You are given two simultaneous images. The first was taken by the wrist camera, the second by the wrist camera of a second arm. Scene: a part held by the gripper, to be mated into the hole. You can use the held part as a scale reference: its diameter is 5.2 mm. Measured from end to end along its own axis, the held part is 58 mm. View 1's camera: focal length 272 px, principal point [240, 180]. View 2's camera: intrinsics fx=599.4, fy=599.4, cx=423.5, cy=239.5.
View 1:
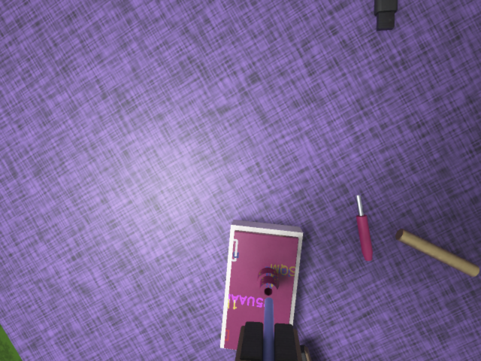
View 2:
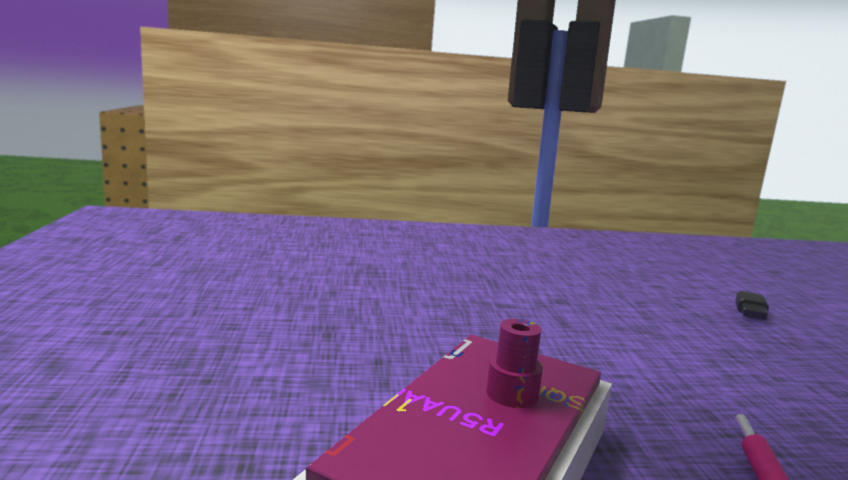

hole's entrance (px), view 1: [268, 291]
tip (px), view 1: [269, 301]
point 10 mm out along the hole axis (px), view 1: [268, 299]
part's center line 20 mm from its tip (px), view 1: [268, 320]
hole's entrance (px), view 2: [520, 326]
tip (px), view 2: [539, 225]
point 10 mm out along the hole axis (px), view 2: [524, 296]
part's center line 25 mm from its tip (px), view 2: [548, 144]
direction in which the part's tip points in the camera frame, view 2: [-0.07, 0.97, 0.23]
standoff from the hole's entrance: 30.5 mm
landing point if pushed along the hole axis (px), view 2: [527, 316]
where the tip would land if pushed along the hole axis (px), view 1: [268, 279]

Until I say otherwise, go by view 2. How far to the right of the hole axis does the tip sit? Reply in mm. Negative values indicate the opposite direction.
1.7

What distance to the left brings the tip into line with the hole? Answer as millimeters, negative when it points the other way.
1.7

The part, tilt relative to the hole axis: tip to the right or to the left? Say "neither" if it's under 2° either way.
neither

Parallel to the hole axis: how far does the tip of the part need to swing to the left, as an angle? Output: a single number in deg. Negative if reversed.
1

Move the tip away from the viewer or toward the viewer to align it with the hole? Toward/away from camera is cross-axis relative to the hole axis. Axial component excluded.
toward

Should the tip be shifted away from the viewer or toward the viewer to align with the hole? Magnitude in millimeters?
toward, 9.2 mm

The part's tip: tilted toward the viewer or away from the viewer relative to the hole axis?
toward
